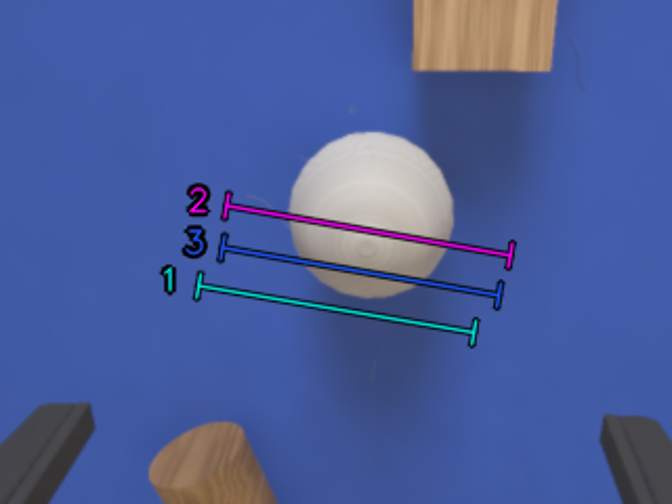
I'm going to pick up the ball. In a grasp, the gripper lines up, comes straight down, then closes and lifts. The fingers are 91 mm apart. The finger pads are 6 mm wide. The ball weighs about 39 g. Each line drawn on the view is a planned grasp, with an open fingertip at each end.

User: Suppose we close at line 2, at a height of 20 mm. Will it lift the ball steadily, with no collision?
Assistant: Yes.
